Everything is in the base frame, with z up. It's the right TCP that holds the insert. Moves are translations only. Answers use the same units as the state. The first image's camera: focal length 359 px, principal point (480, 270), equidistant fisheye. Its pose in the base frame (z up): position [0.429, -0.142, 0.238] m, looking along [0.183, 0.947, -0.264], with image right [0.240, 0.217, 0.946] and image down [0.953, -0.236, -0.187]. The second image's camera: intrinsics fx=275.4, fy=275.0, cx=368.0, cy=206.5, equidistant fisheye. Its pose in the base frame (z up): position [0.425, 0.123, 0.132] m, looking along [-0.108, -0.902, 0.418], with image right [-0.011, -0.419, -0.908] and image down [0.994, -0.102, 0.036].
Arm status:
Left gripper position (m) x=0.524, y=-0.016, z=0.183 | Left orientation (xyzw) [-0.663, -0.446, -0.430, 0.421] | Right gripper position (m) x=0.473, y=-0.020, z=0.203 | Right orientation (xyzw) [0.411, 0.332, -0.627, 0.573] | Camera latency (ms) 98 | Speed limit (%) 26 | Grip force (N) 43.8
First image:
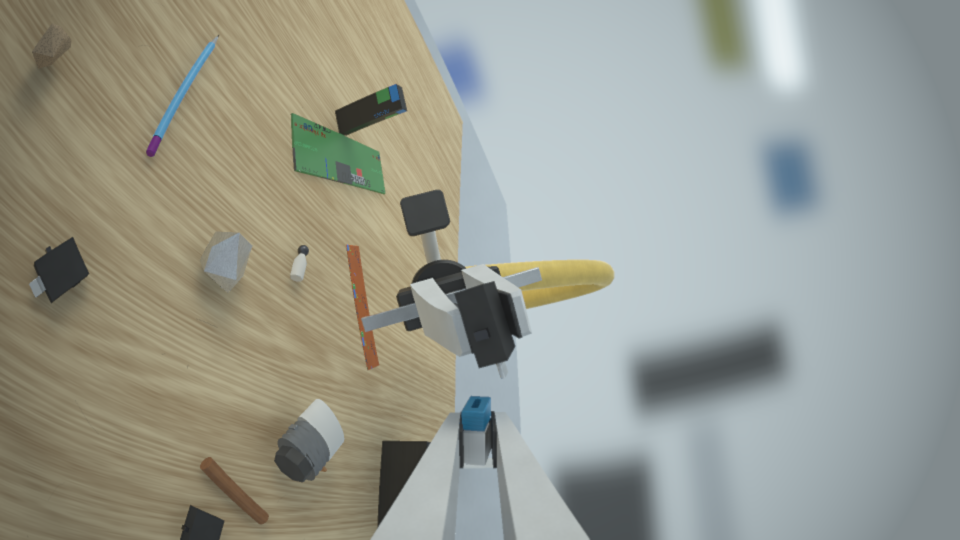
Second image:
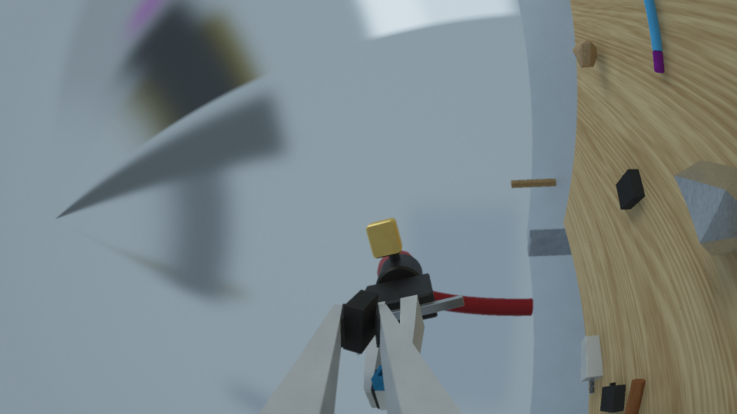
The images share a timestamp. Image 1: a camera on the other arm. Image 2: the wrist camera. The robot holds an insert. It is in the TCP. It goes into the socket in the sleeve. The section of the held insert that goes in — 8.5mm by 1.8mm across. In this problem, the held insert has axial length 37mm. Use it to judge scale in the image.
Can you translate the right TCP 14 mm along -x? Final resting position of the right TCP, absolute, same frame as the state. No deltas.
x=0.459, y=-0.020, z=0.203

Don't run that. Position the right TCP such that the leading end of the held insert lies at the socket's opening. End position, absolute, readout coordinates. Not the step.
x=0.484, y=-0.021, z=0.189
